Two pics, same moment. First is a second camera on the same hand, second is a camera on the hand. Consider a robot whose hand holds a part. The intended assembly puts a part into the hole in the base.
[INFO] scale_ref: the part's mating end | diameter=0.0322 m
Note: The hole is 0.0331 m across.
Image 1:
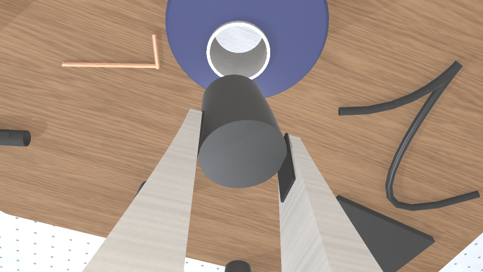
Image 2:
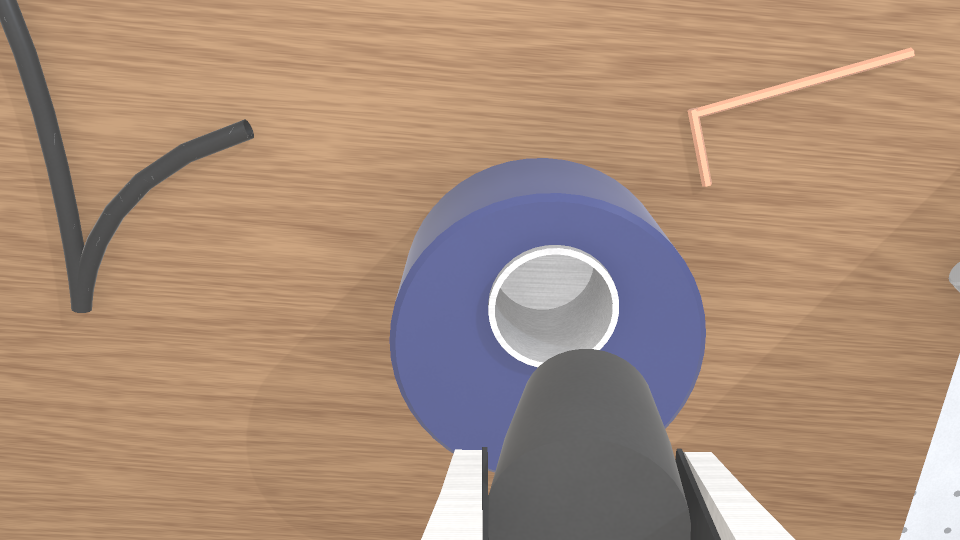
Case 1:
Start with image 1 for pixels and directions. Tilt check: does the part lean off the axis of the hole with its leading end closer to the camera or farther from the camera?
closer

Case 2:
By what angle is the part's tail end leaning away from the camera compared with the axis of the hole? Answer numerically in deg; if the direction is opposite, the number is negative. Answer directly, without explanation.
2

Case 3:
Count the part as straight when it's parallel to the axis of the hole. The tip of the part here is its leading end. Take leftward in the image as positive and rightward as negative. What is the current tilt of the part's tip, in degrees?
7°

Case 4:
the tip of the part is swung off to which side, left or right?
left

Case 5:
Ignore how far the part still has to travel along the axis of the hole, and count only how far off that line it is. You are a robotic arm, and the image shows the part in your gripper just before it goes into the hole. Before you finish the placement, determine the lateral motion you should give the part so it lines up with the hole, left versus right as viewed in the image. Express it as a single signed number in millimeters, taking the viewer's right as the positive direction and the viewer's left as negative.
+2.4 mm
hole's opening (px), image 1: [238, 53]
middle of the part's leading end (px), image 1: [232, 101]
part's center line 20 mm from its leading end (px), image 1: [237, 127]
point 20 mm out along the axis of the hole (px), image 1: [238, 69]
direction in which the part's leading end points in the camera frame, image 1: [-0.12, -0.61, 0.78]
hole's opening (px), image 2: [553, 310]
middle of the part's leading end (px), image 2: [586, 407]
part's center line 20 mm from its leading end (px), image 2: [586, 461]
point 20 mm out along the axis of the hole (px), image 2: [560, 341]
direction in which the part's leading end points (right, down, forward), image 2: [0.13, -0.34, 0.93]
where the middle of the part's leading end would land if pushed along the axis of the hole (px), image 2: [562, 308]
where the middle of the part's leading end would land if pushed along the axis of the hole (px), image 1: [234, 53]
